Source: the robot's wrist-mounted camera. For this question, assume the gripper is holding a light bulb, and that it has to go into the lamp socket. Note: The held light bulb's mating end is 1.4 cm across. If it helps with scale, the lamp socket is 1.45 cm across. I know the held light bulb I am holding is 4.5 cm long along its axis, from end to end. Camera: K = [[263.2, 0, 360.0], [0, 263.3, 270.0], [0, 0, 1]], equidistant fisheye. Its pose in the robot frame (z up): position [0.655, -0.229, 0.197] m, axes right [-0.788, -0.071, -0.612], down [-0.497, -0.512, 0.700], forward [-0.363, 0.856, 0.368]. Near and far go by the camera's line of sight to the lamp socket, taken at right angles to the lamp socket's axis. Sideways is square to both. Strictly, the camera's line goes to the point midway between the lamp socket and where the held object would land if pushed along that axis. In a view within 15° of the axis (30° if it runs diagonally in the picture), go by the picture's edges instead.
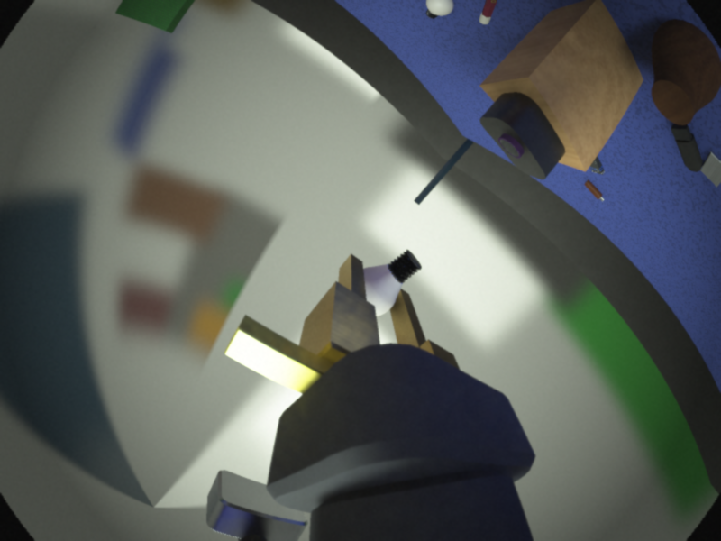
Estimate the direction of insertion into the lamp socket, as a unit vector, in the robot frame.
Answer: [0.00, 0.00, -1.00]
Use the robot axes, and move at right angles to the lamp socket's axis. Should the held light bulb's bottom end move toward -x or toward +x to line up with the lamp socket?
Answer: -x
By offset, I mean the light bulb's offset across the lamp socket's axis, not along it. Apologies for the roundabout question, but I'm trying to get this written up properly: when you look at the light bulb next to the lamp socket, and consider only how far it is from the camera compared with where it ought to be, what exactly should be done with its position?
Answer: Move it farther from the camera
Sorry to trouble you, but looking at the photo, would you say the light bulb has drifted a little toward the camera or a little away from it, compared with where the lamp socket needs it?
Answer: toward
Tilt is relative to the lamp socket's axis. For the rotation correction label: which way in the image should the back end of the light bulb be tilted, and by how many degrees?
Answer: Right, 8.6°
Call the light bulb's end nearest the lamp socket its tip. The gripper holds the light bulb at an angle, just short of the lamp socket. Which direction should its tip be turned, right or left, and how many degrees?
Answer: Left, 8.6 degrees
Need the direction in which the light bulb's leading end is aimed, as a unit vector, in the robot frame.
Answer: [-0.16, -0.02, -0.99]
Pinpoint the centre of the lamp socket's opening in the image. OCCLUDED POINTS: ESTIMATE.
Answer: [509, 148]
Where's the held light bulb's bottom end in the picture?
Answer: [414, 258]
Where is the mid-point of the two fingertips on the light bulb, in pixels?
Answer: [375, 280]
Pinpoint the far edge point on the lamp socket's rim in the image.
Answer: [507, 150]
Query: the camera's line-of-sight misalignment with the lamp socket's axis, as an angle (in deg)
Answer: 70.2°
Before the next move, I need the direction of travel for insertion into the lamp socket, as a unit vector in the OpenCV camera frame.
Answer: [0.61, -0.70, -0.37]
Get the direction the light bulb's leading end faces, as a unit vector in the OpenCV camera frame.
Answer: [0.73, -0.60, -0.32]
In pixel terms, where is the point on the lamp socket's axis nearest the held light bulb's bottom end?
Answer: [417, 252]
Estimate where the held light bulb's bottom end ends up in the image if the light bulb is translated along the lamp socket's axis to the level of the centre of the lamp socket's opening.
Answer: [518, 141]
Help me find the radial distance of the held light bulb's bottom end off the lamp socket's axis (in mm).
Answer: 18.6 mm
